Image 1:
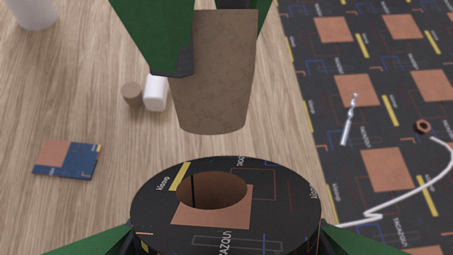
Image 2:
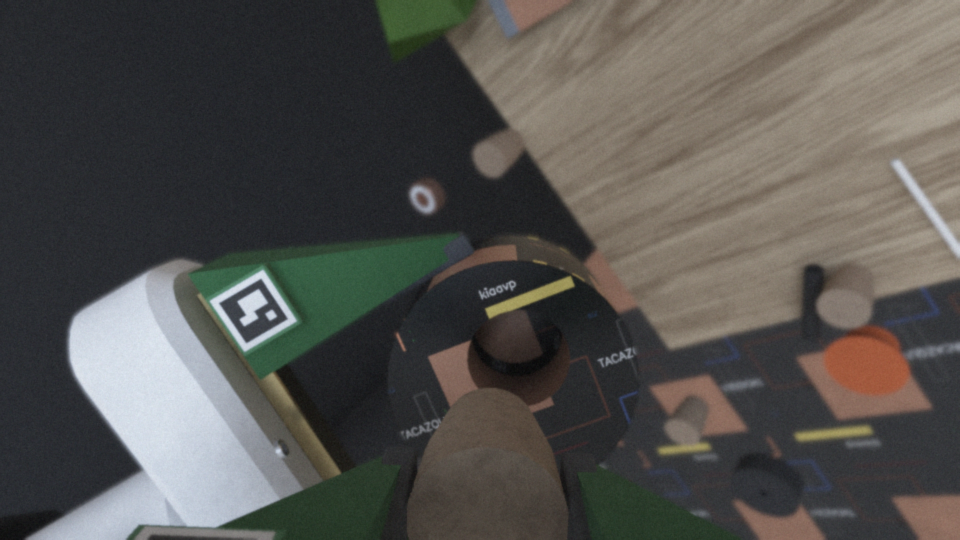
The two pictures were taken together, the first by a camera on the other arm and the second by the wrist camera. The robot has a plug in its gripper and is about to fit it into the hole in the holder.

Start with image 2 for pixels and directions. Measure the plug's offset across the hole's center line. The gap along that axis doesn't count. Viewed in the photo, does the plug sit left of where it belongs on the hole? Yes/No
Yes
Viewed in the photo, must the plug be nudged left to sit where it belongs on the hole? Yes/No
No
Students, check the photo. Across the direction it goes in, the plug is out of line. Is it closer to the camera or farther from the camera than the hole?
Farther
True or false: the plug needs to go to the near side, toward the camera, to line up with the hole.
True
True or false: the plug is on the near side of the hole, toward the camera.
False
